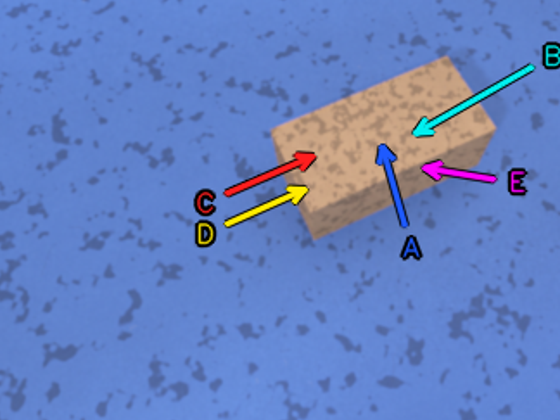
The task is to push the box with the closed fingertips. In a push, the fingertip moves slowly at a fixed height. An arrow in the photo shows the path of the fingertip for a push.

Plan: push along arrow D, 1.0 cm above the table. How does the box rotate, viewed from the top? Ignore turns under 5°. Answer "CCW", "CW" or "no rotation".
no rotation
